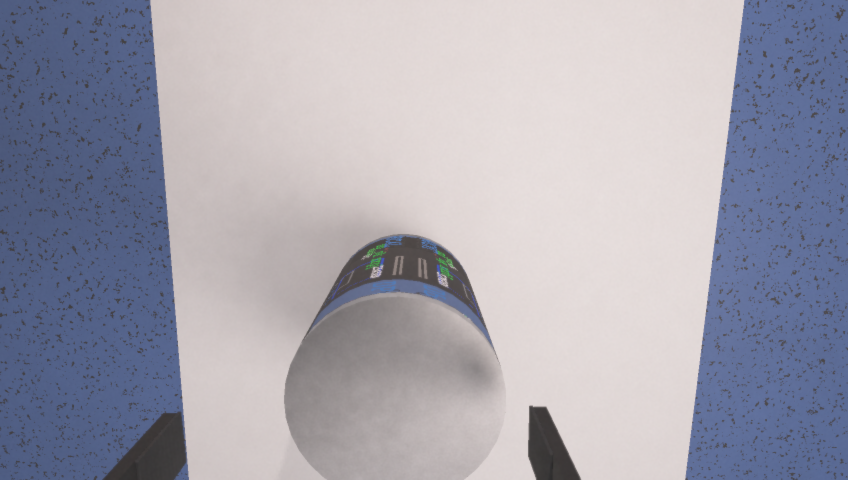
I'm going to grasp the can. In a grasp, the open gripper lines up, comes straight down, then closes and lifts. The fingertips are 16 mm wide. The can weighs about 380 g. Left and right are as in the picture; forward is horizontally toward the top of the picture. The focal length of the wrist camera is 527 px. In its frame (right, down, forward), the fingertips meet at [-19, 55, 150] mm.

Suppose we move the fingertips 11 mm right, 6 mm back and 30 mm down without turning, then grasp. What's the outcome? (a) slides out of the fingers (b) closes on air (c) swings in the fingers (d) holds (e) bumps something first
d

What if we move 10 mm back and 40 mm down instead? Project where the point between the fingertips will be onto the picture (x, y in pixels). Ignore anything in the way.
[369, 398]
